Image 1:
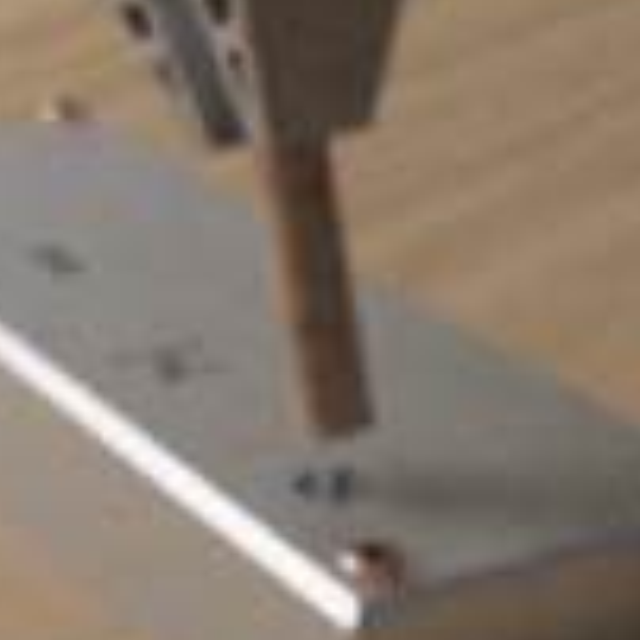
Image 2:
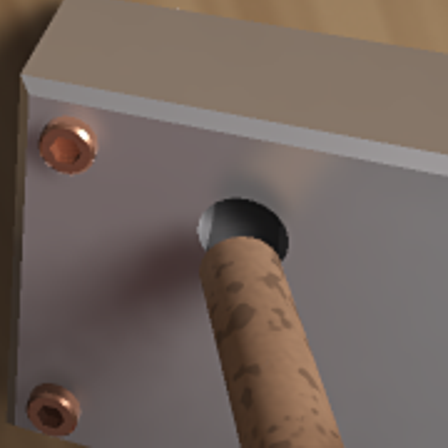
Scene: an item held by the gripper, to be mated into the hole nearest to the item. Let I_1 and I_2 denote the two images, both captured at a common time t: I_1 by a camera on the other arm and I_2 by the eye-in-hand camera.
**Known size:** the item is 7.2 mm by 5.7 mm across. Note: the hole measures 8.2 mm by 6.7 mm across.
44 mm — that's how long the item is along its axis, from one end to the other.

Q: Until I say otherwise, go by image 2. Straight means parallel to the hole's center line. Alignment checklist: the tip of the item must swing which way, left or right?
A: right
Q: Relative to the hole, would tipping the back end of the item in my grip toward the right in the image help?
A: No
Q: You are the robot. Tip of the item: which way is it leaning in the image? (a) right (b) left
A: b
